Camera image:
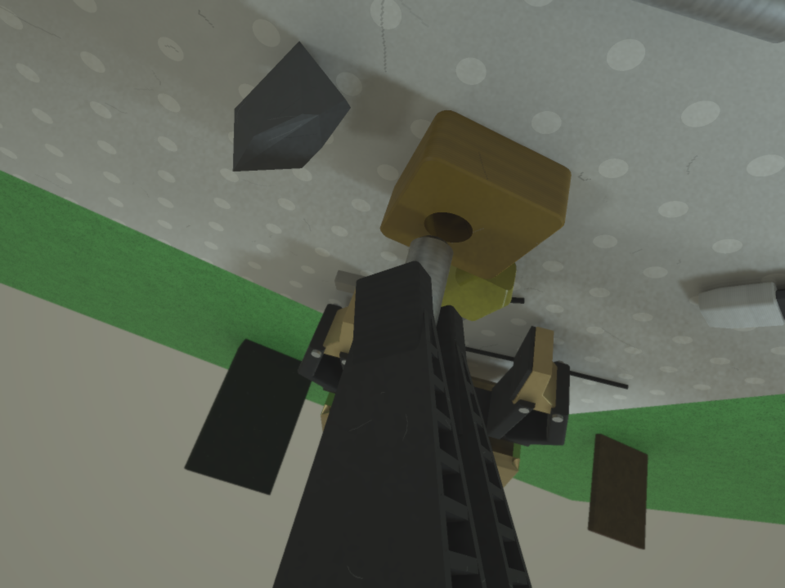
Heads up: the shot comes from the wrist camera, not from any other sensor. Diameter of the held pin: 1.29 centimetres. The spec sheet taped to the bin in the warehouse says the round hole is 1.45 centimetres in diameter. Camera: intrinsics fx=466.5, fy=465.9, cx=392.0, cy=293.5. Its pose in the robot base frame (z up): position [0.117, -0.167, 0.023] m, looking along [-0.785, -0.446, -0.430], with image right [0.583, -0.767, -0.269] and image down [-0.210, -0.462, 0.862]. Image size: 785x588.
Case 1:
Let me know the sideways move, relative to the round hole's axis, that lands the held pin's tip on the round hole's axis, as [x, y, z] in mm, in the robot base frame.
[5.1, -0.2, 0.0]

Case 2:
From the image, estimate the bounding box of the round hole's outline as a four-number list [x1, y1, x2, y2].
[424, 212, 472, 242]

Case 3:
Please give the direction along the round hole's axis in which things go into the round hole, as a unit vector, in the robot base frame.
[0.00, 0.00, -1.00]

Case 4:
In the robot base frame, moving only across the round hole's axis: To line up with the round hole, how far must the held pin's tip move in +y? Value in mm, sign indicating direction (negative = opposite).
0

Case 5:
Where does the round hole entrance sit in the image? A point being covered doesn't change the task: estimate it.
[448, 228]

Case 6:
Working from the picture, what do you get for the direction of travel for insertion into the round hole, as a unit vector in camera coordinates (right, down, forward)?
[0.27, -0.86, 0.43]

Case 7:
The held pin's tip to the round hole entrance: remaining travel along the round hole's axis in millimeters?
4 mm

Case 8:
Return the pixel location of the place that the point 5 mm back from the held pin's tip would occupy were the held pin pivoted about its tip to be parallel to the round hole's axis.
[429, 257]

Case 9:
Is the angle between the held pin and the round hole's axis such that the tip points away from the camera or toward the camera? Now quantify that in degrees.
Toward, 2°

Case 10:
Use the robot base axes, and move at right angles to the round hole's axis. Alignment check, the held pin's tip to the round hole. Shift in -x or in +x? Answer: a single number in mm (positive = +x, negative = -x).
5

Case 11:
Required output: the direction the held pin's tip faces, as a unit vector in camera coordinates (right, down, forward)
[0.25, -0.88, 0.40]

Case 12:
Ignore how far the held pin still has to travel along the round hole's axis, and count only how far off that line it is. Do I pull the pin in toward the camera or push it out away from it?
Pull it in toward the camera, 4 mm.

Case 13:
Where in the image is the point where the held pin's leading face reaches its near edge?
[435, 236]

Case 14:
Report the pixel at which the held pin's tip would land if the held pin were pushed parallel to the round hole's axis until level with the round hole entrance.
[436, 233]

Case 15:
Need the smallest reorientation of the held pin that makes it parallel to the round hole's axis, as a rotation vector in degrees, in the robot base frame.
[-2, 1, 0]

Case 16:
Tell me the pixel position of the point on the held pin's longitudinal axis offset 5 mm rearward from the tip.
[429, 258]

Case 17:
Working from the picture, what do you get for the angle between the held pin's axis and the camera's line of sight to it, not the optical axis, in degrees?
59°

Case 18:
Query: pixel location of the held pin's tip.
[433, 243]

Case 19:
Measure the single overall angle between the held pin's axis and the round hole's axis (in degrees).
2°
